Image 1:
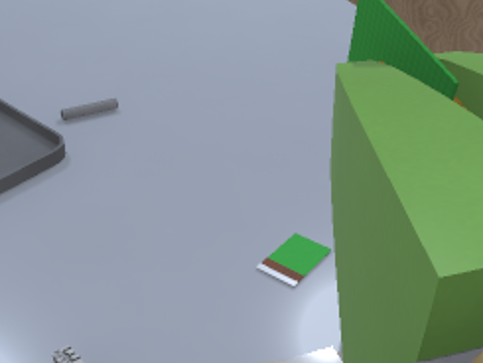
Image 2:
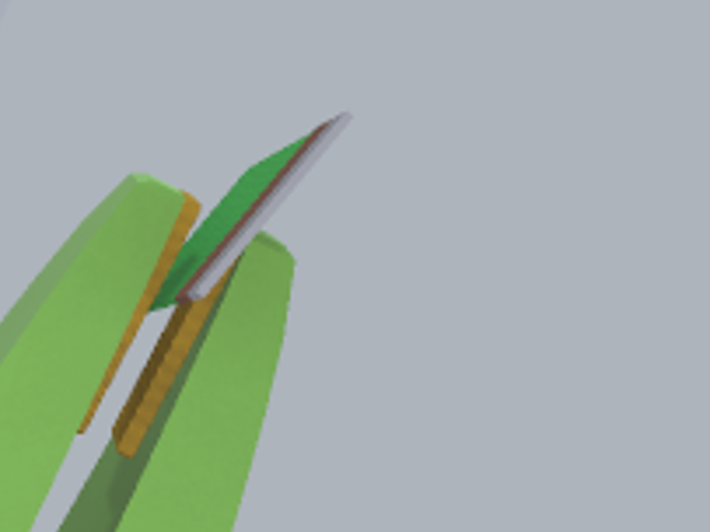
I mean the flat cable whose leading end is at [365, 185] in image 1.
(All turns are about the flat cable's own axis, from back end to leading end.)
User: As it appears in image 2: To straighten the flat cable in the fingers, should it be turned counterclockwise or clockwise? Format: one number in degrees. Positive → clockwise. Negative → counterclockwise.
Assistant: -15

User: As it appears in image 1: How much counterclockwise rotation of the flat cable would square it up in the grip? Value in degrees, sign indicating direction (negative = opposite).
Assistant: -15
